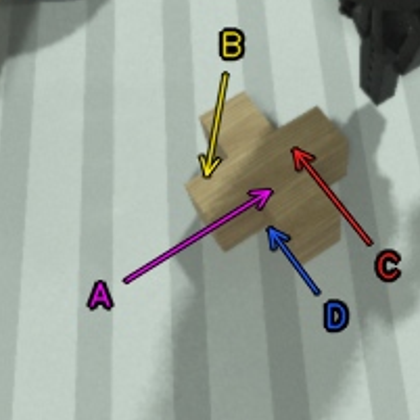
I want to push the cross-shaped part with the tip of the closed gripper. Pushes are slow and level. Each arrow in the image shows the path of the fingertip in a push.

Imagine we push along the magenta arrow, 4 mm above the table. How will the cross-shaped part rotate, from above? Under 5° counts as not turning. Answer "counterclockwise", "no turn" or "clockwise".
no turn
